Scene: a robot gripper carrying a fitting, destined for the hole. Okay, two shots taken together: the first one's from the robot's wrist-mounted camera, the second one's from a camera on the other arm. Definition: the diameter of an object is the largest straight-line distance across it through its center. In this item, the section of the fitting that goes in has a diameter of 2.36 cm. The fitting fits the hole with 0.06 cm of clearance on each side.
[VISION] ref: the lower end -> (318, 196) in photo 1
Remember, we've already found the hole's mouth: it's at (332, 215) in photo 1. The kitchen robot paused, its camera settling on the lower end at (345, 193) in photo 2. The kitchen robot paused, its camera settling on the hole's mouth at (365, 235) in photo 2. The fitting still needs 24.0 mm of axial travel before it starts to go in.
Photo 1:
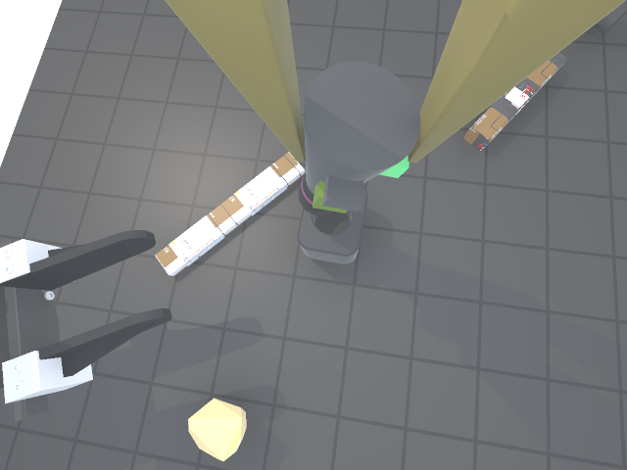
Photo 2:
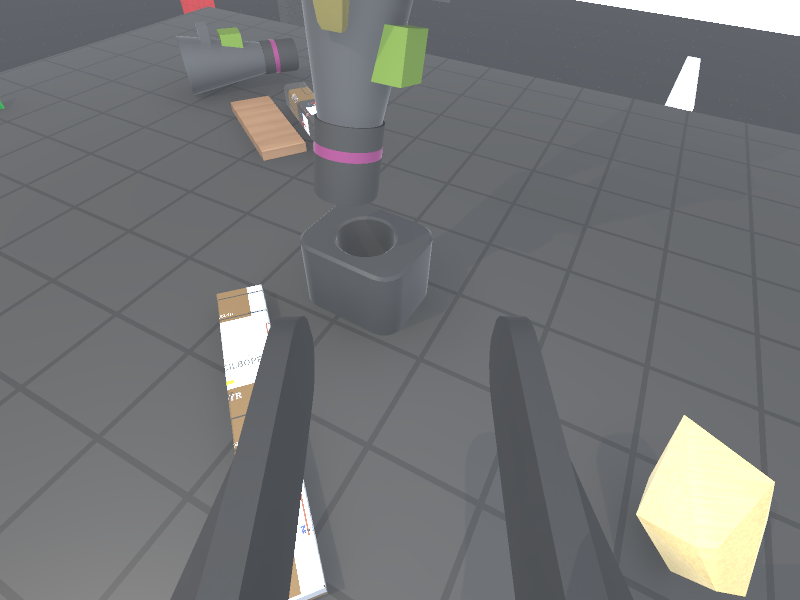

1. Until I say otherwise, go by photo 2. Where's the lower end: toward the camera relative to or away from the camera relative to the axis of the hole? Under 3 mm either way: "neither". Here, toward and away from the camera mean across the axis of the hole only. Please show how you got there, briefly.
Photo 2: lower end at (345, 193), hole at (365, 235)
Photo 1: lower end at (318, 196), hole at (332, 215)
Let g be the gap along the axis, d the offset away from photo 2's camera, and s the offset to the right in photo 2
s ≈ -7.0 mm
In photo 2 it looks 15.5 mm out along the axis: 0.78 g + 0.63 d + 0.02 s = 15.5
In photo 1 it looks -7.2 mm across the axis (right is positive): 0.93 d + 0.38 s = -7.2
Solving: g = 24.0 mm, d = -4.9 mm
=> Toward
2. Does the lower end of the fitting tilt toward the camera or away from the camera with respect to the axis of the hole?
Toward
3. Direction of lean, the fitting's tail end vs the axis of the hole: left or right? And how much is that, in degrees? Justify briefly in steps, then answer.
Lower end at (345, 193)
50 mm back along its center line: (354, 37)
If it were straight, that would be at (335, 43)
The difference has a component of 19.0 px right
At about 3.4 px/mm, that's 19.0 / 3.4 = 5.6 mm
Its tail end leans asin(5.6 / 50) = 6° that way, so its lower end points left
=> Right, 6°
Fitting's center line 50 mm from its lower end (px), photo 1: (339, 158)
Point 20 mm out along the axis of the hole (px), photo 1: (331, 205)
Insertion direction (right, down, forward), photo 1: [0.07, 0.23, 0.97]
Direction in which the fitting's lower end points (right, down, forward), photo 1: [-0.16, 0.21, 0.96]
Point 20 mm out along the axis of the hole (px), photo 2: (364, 194)
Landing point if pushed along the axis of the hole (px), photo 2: (349, 243)
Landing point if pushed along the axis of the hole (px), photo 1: (320, 208)
